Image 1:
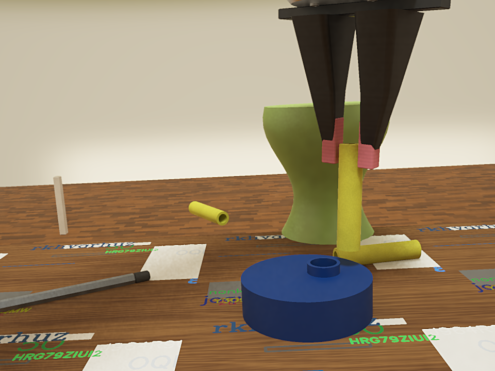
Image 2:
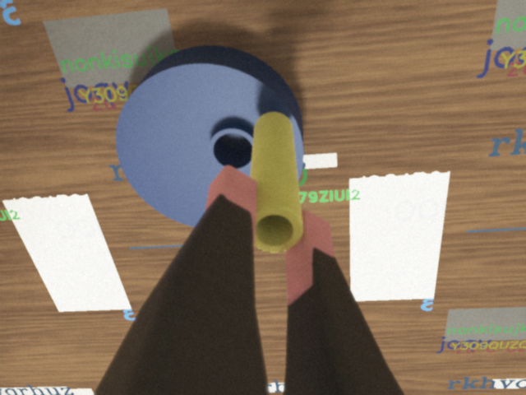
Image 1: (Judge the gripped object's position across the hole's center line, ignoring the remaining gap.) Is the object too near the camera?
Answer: No

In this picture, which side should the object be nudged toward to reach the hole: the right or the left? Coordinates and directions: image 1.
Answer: It should be nudged toward the left.

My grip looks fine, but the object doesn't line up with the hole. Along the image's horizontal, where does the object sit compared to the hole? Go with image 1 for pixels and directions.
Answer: To the right of it.

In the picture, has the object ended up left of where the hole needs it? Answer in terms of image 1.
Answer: No

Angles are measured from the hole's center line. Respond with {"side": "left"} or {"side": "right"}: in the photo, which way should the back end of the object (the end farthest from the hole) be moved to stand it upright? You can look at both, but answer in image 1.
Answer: {"side": "left"}

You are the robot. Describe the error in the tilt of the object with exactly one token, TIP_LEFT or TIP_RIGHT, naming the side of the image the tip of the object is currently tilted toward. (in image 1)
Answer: TIP_LEFT

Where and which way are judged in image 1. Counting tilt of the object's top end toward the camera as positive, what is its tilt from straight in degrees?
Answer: -4°

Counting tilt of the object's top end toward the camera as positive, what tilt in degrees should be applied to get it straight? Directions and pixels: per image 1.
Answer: 4°
